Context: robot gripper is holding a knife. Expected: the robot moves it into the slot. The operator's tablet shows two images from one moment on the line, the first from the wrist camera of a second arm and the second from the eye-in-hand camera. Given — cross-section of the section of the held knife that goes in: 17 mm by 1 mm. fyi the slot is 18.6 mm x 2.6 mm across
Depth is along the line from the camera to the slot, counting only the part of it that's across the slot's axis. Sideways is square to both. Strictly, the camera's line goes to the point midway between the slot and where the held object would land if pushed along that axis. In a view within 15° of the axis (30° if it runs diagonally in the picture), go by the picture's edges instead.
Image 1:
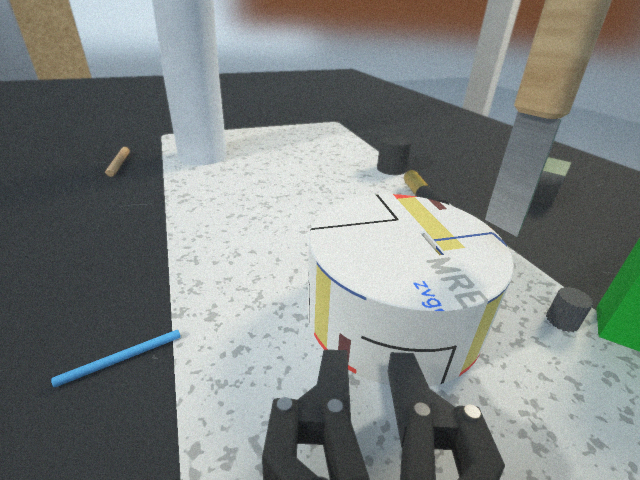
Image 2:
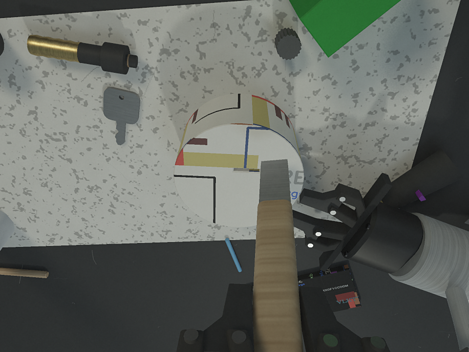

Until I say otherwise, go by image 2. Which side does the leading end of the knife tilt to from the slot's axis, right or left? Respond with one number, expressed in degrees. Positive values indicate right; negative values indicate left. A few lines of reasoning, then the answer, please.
Leading end at (274, 160)
50 mm back along its center line: (274, 210)
If it were straight, that would be at (281, 214)
The difference has a component of 6.1 px left
At about 1.93 px/mm, that's 6.1 / 1.93 = 3.2 mm
Its rear end leans asin(3.2 / 50) = 4° that way, so its leading end points right
Final answer: 4
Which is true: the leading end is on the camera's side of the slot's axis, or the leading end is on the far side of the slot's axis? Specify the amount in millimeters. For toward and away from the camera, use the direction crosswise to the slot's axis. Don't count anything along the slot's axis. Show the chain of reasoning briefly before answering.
Image 2: leading end at (274, 160), slot at (246, 170)
Image 1: leading end at (500, 227), slot at (432, 242)
Let g be the gap along the axis, d the offset away from image 2's camera, and s the offset to the right in image 2
s ≈ 18.9 mm
In image 2 it looks -6.2 mm out along the axis: 0.59 g + 0.81 d - 0.05 s = -6.2
In image 1 it looks 12.6 mm out along the axis: 0.85 g - 0.37 d - 0.38 s = 12.6
Solving: g = 15.5 mm, d = -17.8 mm
Final answer: camera's side, 17.8 mm
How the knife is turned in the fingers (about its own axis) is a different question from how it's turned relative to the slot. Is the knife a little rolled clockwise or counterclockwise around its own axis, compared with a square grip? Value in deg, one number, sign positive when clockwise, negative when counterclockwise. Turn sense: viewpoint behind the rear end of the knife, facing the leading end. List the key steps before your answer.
Across its leading end, its midline runs from (261, 161) to (287, 159)
Square in the fingers, that would run from (261, 159) to (287, 161)
So it's rolled about 11° counterclockwise
Final answer: -11
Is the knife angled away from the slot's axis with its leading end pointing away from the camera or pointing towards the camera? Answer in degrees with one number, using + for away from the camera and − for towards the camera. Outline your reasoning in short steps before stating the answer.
If it were straight, the knife would be seen about 35° from end-on
It's seen about 31° from end-on
Its rear end leans 35 - 31 = 4° towards the camera, so its leading end points away from the camera
Final answer: 4
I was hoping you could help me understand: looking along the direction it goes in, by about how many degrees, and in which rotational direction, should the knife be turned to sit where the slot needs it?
11° clockwise
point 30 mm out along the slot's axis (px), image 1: (446, 184)
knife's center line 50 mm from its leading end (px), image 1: (541, 105)
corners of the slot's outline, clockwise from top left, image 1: (420, 232), (425, 231), (444, 253), (439, 254)
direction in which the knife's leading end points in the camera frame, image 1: [-0.06, 0.87, 0.48]
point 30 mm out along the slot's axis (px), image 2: (247, 198)
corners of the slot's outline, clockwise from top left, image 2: (233, 168), (259, 169), (259, 172), (233, 171)
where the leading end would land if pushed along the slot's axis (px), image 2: (272, 147)
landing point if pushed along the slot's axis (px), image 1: (490, 257)
